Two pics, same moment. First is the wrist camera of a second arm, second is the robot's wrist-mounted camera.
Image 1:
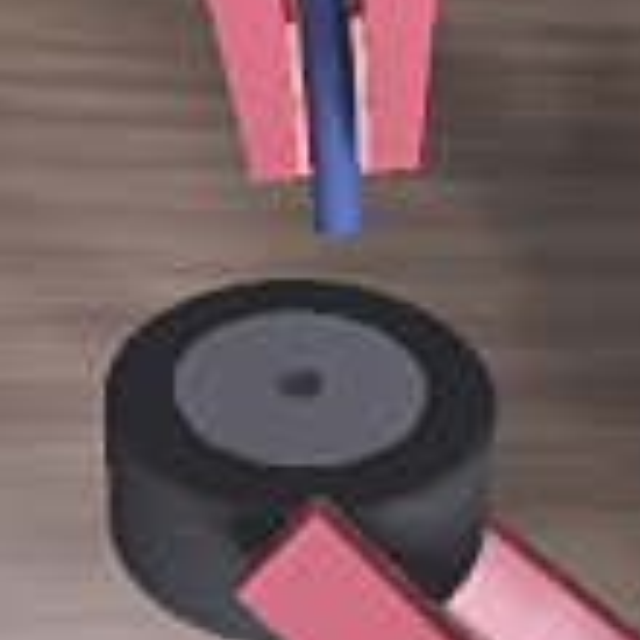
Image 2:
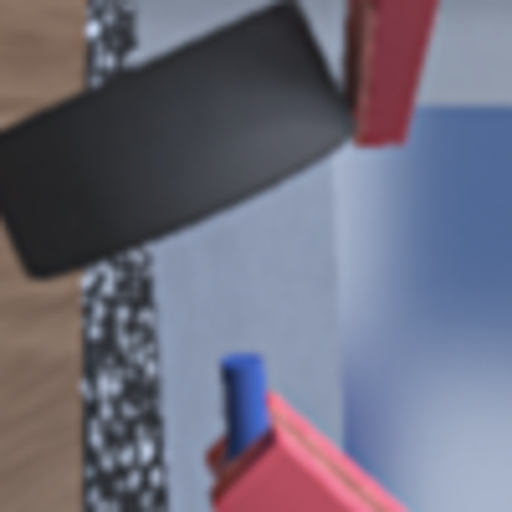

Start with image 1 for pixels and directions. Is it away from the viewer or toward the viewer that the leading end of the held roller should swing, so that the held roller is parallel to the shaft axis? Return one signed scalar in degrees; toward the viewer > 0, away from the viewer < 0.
-21

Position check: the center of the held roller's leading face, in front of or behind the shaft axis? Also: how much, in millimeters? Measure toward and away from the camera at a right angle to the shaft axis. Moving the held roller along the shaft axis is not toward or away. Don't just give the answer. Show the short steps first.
Image 1: leading end at [299, 382], shaft at [339, 230]
Image 2: leading end at [192, 205], shaft at [241, 359]
Let g be the gap along the axis, d the offset away from image 1's camera, and s the offset to the right in image 1
s ≈ -5.8 mm
In image 1 it looks 17.6 mm out along the axis: 0.98 g - 0.18 d = 17.6
In image 2 it looks -4.9 mm across the axis (right is positive): -1.0 d + 0.03 s = -4.9
Solving: g = 18.8 mm, d = 4.7 mm
Final answer: Behind, 4.7 mm

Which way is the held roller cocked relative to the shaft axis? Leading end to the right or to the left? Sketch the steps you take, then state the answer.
Leading end at [299, 382]
10 mm back along its center line: [297, 450]
If it were straight, that would be at [306, 465]
The difference has a component of 7.7 px to the left
At about 8.37 px/mm, that's 7.7 / 8.37 = 0.9 mm
Its back end leans asin(0.9 / 10) = 5° that way, so its leading end points to the right
Final answer: Right

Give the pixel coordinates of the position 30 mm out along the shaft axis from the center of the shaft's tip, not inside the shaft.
[357, 485]

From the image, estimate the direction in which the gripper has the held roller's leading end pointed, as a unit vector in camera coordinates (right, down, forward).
[0.01, -0.89, -0.46]

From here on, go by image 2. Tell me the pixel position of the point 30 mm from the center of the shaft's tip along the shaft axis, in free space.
[226, 121]

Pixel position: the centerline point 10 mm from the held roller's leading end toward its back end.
[159, 133]

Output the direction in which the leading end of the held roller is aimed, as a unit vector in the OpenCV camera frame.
[0.42, 0.91, -0.01]

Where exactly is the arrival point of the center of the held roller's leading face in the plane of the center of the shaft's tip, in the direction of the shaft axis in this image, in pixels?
[202, 347]

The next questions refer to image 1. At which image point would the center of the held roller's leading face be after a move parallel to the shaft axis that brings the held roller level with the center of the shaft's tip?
[287, 226]
